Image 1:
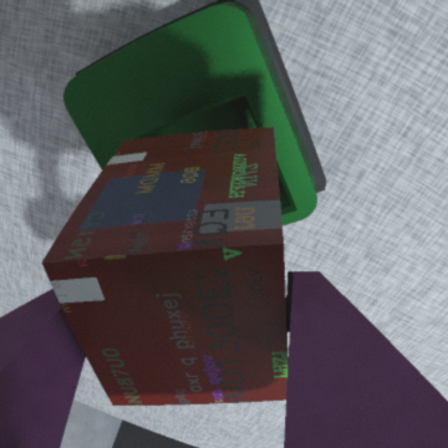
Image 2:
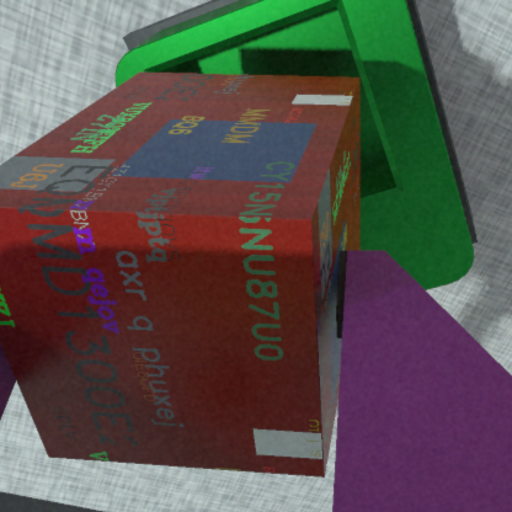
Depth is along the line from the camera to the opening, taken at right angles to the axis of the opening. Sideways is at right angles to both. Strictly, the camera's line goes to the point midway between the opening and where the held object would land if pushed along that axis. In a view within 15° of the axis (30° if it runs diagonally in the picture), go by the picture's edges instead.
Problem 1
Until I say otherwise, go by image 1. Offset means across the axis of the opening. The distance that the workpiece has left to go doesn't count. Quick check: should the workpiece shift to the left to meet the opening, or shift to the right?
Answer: It should shift to the left.
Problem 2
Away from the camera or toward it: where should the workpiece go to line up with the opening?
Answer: Away from it
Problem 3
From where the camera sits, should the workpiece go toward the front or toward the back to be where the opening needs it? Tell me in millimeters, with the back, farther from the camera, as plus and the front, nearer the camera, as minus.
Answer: +4 mm
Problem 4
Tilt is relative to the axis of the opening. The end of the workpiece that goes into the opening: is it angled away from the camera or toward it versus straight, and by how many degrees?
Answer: Away from the camera, 2°
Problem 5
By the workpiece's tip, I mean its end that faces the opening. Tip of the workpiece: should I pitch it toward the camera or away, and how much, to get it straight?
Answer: Toward, 2°
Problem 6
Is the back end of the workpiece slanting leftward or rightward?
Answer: It slants rightward.
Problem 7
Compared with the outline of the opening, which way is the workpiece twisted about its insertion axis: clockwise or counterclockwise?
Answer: It's twisted clockwise.
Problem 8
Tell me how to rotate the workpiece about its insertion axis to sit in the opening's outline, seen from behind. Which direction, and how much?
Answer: Counterclockwise, 19 degrees
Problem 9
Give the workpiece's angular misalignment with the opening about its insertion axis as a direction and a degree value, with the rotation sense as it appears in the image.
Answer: clockwise 19 deg
